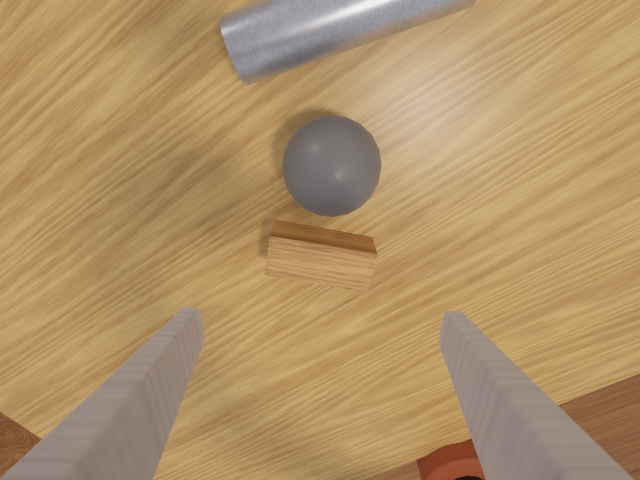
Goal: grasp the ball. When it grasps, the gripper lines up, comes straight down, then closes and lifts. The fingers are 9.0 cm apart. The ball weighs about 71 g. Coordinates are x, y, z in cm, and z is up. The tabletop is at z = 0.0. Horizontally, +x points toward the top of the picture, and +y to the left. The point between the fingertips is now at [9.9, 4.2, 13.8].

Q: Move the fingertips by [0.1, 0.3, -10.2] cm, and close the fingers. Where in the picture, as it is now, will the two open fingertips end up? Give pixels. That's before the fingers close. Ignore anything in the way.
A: [248, 220] and [388, 222]

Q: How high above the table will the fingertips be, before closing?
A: 3.7 cm

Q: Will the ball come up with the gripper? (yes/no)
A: no

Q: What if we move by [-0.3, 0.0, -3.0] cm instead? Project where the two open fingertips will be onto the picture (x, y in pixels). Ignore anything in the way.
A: [224, 286] and [420, 289]

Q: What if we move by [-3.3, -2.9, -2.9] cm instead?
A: [288, 339] and [471, 342]

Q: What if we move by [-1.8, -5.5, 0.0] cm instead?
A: [345, 360] and [573, 363]

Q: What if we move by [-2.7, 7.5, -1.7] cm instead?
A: [60, 346] and [256, 349]
